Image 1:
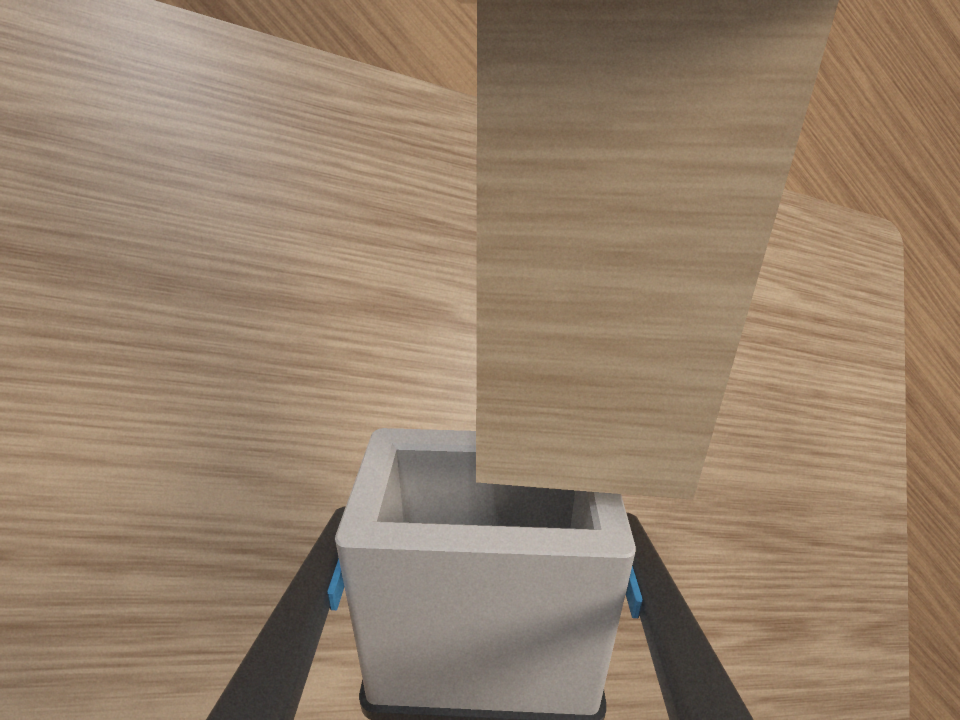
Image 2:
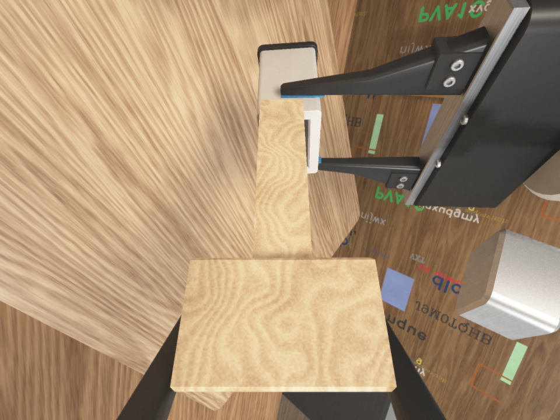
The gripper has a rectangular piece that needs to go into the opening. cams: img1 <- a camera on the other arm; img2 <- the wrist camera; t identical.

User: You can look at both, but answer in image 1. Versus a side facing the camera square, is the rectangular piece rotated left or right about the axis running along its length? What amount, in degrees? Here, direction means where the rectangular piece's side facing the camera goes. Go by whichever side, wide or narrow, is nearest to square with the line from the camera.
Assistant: Right, 8 degrees
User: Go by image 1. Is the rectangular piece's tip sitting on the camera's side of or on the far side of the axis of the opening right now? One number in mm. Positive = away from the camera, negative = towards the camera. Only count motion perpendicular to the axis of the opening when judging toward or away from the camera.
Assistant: 5.7
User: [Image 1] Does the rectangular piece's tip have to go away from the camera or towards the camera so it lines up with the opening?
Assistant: Towards
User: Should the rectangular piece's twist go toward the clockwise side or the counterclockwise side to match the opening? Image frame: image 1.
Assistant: counterclockwise
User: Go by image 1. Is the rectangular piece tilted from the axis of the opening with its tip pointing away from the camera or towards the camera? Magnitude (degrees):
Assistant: 0 degrees
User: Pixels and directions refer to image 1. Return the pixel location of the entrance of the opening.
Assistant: (486, 482)
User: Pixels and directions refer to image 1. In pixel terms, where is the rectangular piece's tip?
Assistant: (579, 455)
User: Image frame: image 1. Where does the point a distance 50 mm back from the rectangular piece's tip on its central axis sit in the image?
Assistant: (613, 194)
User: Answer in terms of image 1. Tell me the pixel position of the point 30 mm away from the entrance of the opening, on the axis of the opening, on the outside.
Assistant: (488, 347)
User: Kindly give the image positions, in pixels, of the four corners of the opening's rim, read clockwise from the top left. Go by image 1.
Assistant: (396, 446), (580, 451), (595, 525), (376, 517)
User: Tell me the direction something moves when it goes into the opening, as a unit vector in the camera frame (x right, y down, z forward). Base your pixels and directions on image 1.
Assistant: [0.00, 0.87, 0.49]
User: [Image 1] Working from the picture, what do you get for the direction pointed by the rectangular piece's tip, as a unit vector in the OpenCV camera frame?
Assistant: [0.00, 0.87, 0.49]
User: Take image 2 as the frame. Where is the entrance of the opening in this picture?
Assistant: (290, 147)
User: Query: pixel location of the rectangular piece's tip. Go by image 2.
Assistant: (281, 130)
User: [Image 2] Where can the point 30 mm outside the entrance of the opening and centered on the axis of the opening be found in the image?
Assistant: (291, 193)
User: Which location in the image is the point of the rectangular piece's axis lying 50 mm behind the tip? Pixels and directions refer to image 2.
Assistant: (282, 220)
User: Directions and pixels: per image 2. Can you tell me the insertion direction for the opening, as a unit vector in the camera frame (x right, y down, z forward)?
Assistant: [0.00, -0.86, 0.50]
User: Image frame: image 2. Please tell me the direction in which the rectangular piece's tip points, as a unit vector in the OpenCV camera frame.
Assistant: [0.00, -0.86, 0.50]
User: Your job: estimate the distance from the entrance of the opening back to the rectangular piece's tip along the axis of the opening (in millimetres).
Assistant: 4.1 mm
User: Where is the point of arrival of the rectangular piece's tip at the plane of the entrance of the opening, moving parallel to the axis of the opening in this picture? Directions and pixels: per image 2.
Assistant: (281, 124)
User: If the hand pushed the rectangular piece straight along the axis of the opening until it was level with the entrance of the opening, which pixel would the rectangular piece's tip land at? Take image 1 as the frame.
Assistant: (577, 471)
